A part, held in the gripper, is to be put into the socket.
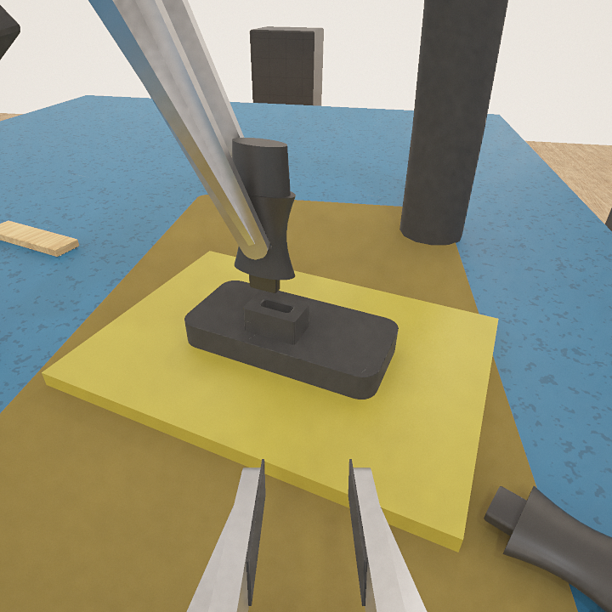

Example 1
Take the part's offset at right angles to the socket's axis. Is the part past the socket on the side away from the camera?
Yes

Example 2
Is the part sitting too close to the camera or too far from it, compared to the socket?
Too far

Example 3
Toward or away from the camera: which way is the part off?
Away from the camera

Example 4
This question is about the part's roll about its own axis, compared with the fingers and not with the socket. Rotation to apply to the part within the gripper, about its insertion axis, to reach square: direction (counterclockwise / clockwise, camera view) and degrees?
counterclockwise, 18°

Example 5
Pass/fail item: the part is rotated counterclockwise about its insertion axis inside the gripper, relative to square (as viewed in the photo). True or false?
False

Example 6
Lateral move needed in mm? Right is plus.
6 mm
